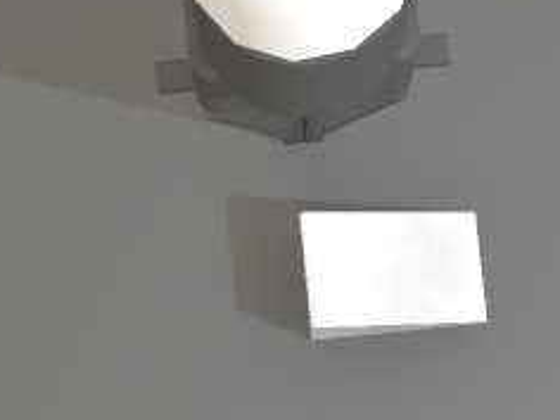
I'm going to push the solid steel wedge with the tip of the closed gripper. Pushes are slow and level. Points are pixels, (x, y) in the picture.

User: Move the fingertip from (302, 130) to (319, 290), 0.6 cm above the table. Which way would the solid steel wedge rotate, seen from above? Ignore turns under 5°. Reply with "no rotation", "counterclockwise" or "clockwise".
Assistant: counterclockwise
